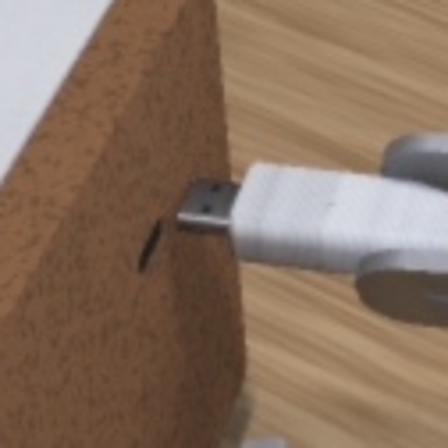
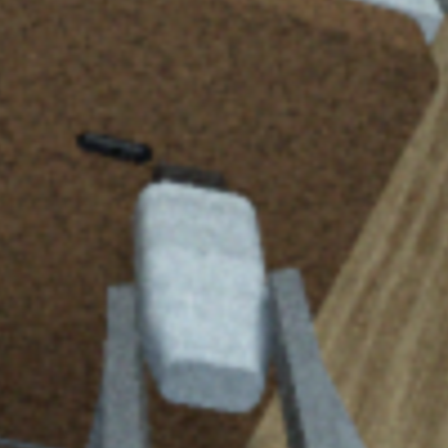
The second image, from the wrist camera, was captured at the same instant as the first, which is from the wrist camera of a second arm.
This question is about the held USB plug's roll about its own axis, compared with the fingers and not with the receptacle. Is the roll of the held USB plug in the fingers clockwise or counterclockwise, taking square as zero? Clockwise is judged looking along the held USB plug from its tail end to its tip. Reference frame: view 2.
clockwise

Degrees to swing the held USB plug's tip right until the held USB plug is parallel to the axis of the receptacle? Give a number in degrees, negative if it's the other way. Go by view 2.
0

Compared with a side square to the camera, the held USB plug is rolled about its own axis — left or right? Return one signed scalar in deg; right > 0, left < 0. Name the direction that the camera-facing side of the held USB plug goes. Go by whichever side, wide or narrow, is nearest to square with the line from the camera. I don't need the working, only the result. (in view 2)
21

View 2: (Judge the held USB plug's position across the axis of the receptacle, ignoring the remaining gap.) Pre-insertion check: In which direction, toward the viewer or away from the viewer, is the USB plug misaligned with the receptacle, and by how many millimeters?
Away from the viewer, 3 mm

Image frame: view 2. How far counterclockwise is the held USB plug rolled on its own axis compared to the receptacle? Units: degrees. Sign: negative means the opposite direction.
4
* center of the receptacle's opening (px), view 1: (150, 245)
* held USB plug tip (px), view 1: (185, 203)
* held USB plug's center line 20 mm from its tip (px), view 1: (352, 224)
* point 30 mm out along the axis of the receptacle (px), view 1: (409, 278)
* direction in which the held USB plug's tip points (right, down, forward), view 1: [-0.97, -0.13, 0.22]
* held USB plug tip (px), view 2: (188, 175)
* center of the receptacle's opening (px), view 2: (114, 148)
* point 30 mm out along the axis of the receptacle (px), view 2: (123, 335)
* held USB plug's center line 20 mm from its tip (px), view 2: (202, 295)
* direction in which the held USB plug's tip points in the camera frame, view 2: [-0.01, -0.61, 0.79]
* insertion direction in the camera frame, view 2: [-0.01, -0.61, 0.80]
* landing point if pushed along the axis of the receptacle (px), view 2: (187, 166)
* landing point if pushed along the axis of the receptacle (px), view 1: (172, 202)

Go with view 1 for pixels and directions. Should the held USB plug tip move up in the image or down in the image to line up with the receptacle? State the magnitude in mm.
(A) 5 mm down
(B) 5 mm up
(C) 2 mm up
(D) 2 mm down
A

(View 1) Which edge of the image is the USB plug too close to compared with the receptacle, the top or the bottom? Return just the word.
top

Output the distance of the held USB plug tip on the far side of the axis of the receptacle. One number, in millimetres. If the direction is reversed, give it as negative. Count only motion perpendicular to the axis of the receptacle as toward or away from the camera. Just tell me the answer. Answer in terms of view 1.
6

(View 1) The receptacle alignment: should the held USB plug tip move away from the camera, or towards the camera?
towards
